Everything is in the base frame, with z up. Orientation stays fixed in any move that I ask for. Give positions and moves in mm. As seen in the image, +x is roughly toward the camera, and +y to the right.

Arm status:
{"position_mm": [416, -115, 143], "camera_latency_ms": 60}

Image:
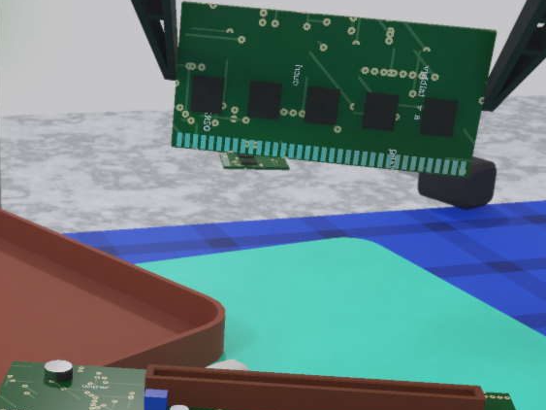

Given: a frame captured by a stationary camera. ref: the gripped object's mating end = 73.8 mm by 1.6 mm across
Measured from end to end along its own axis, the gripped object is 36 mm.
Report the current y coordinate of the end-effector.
-115
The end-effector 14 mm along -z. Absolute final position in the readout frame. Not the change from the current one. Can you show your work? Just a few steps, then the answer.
Now at [416, -115, 143]
Move by [0, 0, -14]
x: 416 + 0 = 416
y: -115 + 0 = -115
z: 143 - 14 = 129
Final answer: [416, -115, 129]
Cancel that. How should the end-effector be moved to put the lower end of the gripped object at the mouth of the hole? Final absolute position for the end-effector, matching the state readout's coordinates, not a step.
[448, -114, 98]
